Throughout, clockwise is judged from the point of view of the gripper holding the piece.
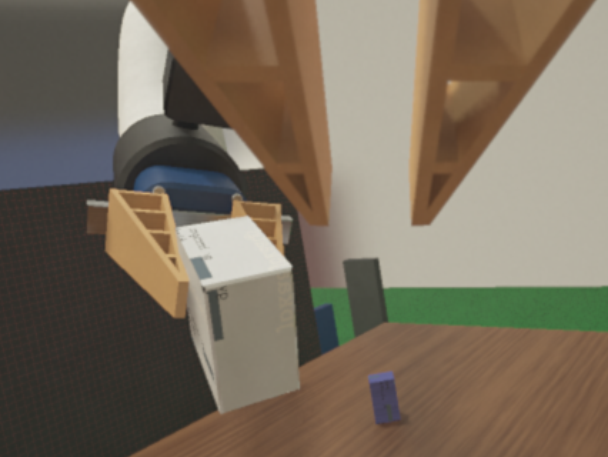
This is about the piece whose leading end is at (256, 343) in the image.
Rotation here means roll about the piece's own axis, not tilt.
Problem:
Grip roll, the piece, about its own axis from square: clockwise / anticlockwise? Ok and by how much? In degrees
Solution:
clockwise, 13.8 degrees

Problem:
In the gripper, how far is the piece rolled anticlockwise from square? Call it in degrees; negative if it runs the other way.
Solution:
-13.8
